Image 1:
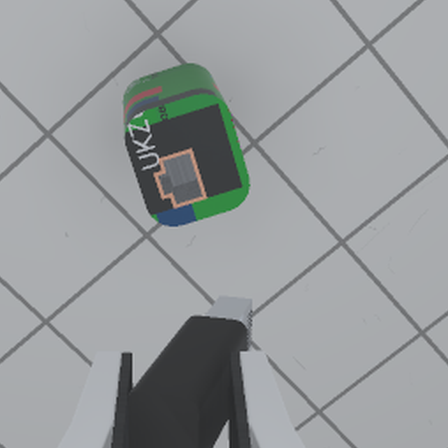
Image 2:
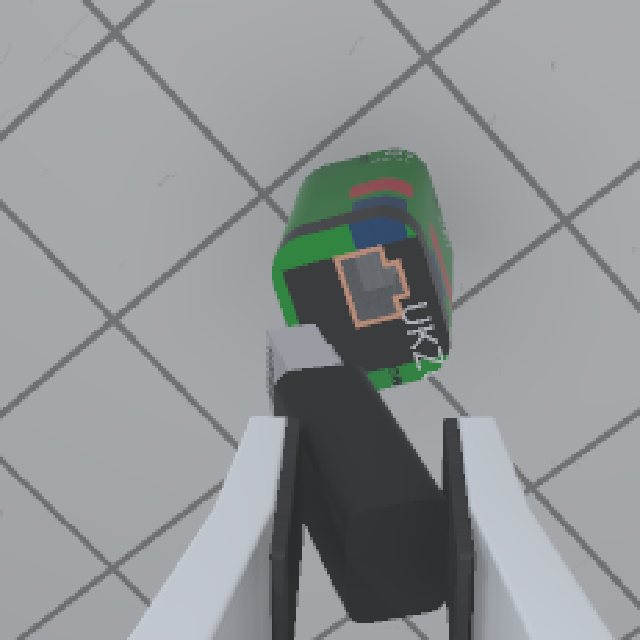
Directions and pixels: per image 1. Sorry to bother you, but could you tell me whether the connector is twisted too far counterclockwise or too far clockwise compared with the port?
Clockwise
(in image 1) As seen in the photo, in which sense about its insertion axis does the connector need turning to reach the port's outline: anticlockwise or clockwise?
anticlockwise
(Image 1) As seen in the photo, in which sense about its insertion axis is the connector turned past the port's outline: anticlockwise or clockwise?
clockwise
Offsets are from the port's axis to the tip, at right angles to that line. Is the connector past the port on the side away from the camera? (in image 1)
Yes
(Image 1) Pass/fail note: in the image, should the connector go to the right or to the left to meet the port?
To the left
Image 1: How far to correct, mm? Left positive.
3.3 mm
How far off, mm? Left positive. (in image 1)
-3.3 mm
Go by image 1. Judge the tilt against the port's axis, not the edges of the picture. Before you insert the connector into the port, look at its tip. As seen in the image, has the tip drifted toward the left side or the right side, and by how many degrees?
The right side, 19 degrees
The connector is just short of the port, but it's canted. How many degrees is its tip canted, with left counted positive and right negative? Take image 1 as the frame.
-19°
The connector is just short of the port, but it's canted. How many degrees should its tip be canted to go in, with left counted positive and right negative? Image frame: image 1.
+19°
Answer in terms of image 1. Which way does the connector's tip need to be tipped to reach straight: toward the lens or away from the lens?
Toward the lens, by 8°.
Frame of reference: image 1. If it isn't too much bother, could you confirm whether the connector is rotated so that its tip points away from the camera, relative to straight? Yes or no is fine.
Yes
